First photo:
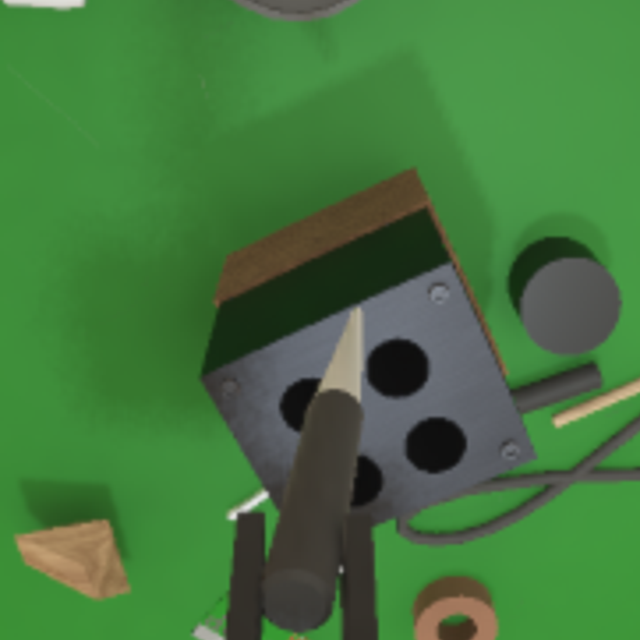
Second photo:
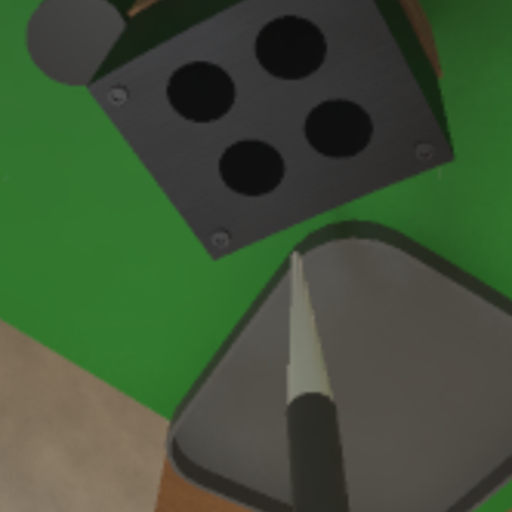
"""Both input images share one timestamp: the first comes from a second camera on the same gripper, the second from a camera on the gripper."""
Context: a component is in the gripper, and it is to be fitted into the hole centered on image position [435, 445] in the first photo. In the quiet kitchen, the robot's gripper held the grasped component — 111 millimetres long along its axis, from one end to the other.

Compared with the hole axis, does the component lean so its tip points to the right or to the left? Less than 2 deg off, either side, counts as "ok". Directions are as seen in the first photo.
Right
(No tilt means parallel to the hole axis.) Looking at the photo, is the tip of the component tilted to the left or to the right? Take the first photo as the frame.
To the right.
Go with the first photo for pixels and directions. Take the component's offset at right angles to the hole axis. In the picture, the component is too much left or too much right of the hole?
Too much left
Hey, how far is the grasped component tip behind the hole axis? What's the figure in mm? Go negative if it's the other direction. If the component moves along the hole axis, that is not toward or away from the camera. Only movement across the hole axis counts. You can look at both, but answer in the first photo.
-41.5
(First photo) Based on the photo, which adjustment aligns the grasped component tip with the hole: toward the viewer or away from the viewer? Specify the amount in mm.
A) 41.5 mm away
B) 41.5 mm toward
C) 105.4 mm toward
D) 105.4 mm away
A
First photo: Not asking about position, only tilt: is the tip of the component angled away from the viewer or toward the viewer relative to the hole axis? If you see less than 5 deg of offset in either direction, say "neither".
neither
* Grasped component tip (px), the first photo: [357, 310]
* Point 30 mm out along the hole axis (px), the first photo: [448, 507]
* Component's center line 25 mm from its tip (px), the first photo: [348, 351]
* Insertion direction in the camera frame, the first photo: [0.03, -0.50, 0.87]
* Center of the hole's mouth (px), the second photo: [201, 92]
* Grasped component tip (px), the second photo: [295, 255]
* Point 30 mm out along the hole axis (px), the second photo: [179, 150]
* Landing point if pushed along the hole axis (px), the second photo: [298, 232]
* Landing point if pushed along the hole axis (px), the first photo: [356, 295]
